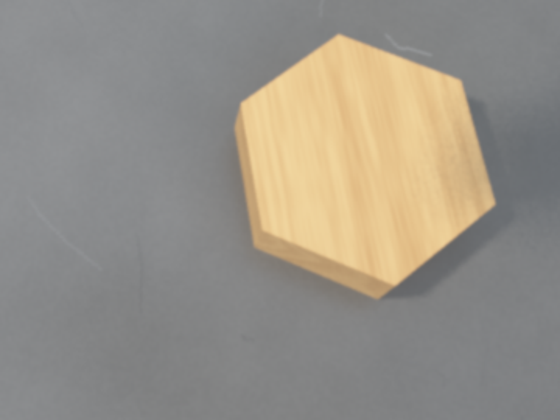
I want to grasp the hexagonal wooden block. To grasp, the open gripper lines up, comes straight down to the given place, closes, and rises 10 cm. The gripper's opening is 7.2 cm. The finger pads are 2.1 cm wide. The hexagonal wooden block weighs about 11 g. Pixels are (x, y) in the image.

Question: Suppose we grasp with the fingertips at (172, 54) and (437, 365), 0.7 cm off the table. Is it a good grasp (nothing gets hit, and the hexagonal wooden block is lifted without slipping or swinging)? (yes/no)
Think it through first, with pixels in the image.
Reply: Way in: clear.
The fingers overlap it by 0.6 cm from their tips.
Width at the pads: 4.0 cm
Once gripped, the pads press on it head-on.
Weight: about 11 g
Center of mass: (357, 163), 1.2 cm horizontally from the middle of where it's gripped
The pads can hold that.
Answer: yes
